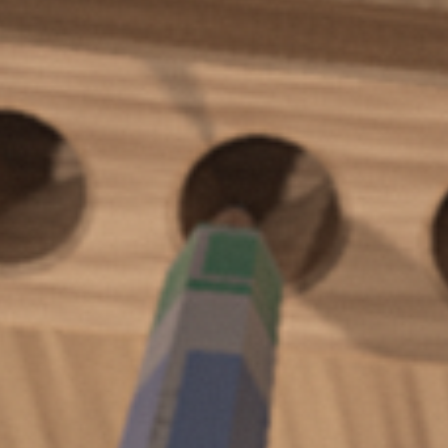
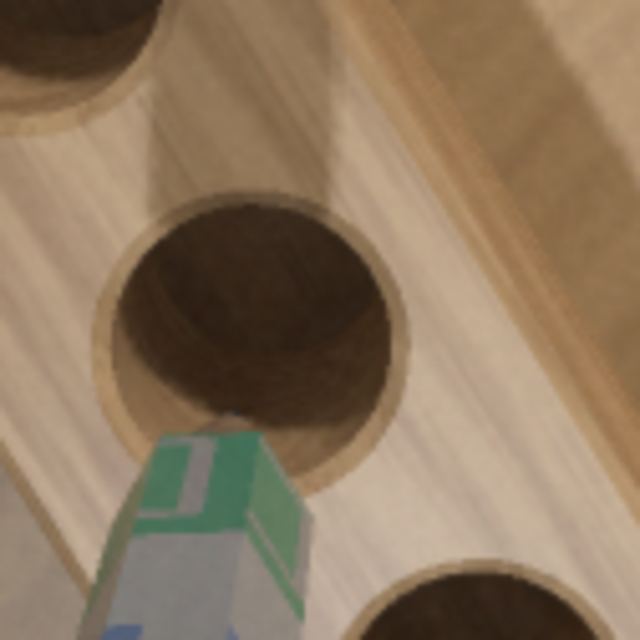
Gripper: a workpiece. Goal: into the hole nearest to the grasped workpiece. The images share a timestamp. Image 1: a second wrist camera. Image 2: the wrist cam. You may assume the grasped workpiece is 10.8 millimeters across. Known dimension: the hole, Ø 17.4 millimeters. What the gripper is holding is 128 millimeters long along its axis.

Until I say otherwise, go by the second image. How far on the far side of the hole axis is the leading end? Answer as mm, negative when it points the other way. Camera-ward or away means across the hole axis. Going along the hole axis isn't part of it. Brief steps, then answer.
The second image: leading end at (233, 418), hole at (250, 349)
The first image: leading end at (237, 208), hole at (258, 216)
Let g be the gap along the axis, d the offset away from the second image's camera, and s the offset to the right in the second image
s ≈ -0.2 mm
In the second image it looks 4.1 mm out along the axis: 0.26 g + 0.97 d = 4.1
In the first image it looks -0.5 mm out along the axis: 0.33 g - 0.6 d + 0.73 s = -0.5
Solving: g = 4.4 mm, d = 3.0 mm
So: +3.0
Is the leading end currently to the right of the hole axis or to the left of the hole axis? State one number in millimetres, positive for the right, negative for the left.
-0.2
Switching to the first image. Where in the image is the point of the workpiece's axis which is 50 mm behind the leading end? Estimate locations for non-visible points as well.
(199, 417)
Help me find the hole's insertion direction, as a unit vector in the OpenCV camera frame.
[0.00, -0.35, 0.94]
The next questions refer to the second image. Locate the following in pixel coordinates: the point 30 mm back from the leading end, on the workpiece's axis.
(198, 590)
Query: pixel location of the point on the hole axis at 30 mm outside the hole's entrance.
(220, 502)
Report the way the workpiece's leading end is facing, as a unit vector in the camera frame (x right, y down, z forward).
[-0.03, -0.01, 1.00]
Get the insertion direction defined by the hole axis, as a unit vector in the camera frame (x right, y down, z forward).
[-0.03, -0.01, 1.00]
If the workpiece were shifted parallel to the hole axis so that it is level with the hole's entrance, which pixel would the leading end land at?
(237, 397)
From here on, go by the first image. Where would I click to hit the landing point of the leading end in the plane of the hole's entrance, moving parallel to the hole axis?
(240, 194)
